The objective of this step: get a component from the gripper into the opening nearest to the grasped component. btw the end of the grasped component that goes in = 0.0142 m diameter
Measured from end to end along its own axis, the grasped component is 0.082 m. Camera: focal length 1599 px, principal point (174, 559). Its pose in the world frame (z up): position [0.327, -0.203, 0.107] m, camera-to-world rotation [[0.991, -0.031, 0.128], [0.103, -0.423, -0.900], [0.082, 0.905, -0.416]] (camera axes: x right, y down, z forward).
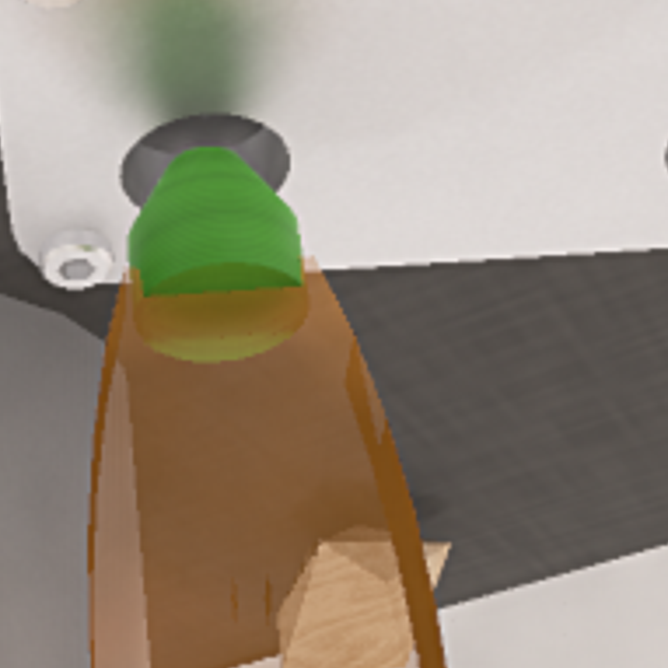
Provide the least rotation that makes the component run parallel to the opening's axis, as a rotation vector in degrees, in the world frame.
[0, 0, 0]
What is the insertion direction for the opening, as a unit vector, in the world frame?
[0.00, 0.00, -1.00]
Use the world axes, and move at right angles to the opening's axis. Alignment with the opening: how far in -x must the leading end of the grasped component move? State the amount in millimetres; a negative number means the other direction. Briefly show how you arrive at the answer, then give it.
Move right ≈ 0.0 mm, along [0.98, 0.19, 0.00]
Move away from the camera ≈ 3.2 mm, along [0.19, -0.98, 0.00]
x: 0.0 × 0.98 + 3.2 × 0.19 = 0.6 mm
So: -0.6
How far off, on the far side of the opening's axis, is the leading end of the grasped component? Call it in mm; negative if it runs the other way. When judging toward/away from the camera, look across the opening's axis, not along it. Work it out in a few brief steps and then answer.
Leading end at (205, 172), opening at (205, 171)
Gap along the axis ≈ 2.6 mm
Pushed straight in, it lands at (202, 147)
Its miss has a component of 23.7 px towards the camera
Scale that way ≈ 7.5 px/mm
Offset = 23.7 / 7.5 = 3.2 mm
So: -3.2
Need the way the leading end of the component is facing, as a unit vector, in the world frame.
[0.00, 0.00, -1.00]
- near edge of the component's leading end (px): (202, 146)
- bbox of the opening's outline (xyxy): [120, 113, 290, 223]
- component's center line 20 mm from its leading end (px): (228, 377)
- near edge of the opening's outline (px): (199, 114)
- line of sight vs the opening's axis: 52°
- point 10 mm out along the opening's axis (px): (216, 267)
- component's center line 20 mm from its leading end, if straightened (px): (228, 377)
